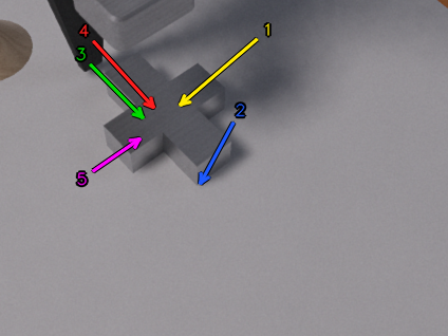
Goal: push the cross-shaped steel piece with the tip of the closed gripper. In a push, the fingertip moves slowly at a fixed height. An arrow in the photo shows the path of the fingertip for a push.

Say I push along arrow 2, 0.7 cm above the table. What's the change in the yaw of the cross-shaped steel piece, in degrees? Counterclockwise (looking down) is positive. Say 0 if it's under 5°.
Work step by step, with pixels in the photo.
The push goes from [233, 123] to [200, 182].
In the photo, it goes mostly down.
The center of mass is at [166, 116].
The push's line passes right of the center of mass.
Pushing down, right of the center of mass, turns it clockwise.
Answer: -32
